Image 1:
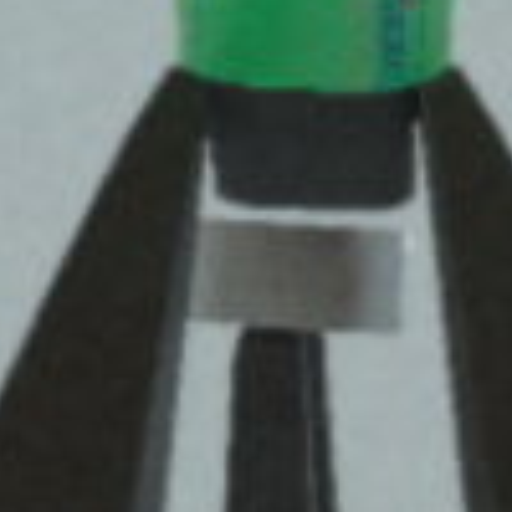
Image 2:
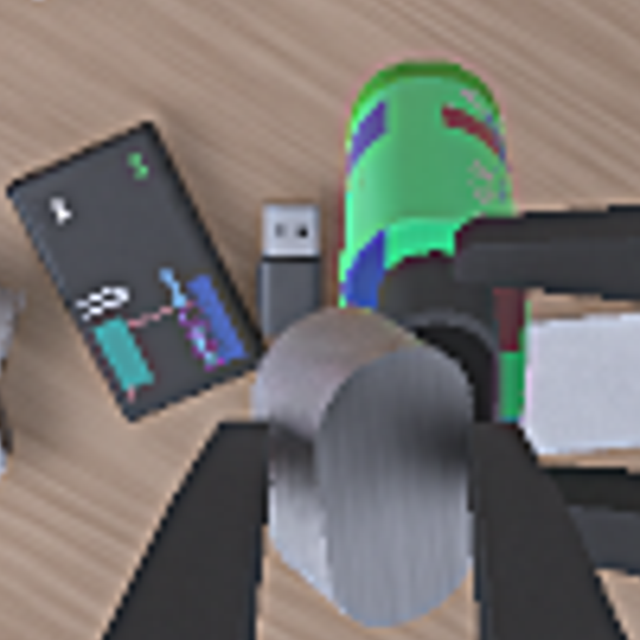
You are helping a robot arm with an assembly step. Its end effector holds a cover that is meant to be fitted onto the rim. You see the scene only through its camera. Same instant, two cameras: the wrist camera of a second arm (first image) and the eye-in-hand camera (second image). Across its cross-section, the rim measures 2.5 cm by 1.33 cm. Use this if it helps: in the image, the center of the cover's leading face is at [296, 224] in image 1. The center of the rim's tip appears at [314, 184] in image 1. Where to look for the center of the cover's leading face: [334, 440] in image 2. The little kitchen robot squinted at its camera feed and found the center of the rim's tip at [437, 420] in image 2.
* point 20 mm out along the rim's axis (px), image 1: [313, 328]
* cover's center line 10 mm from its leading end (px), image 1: [291, 303]
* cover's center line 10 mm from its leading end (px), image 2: [386, 479]
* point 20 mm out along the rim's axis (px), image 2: [442, 510]
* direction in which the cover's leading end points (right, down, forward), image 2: [-0.51, -0.31, 0.80]
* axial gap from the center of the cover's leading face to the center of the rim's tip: 11.5 mm
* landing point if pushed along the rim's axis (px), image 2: [337, 392]
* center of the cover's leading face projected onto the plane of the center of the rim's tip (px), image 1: [296, 144]
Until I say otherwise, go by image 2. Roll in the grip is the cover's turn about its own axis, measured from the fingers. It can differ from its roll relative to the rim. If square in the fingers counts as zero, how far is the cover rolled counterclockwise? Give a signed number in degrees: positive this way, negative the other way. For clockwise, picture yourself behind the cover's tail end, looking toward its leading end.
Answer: 6.7
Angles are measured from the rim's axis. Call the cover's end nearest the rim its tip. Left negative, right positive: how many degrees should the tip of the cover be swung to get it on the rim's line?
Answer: 30.8°
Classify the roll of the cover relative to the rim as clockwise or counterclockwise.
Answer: counterclockwise
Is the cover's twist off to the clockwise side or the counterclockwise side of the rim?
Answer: counterclockwise
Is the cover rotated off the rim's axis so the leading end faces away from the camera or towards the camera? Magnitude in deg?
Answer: 0.8 deg away
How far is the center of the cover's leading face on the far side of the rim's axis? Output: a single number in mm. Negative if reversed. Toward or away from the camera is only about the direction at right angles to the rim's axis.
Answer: -3.3
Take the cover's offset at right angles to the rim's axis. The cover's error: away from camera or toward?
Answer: Toward the camera.
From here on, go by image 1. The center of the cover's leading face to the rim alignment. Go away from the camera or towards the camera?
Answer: towards
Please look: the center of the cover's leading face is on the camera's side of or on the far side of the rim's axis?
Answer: far side
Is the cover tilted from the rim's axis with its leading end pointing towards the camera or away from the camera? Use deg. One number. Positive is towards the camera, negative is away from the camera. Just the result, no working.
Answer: -30.6
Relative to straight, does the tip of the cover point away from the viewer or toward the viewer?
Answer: away
